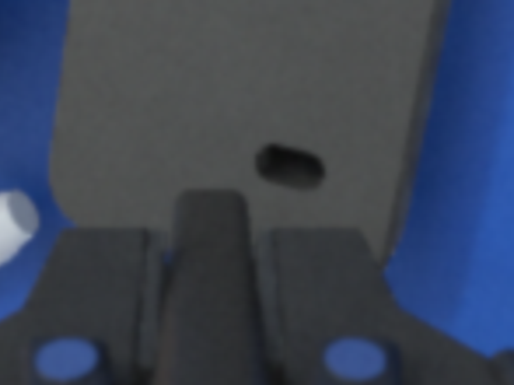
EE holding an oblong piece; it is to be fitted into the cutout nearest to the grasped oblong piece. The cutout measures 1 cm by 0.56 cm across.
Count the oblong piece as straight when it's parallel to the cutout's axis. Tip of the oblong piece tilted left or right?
Left
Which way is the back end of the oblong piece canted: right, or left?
It's canted right.
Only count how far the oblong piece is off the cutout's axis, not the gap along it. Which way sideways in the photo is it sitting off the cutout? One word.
left
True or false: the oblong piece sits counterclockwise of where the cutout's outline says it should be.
True.
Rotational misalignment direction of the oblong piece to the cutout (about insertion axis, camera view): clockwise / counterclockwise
counterclockwise
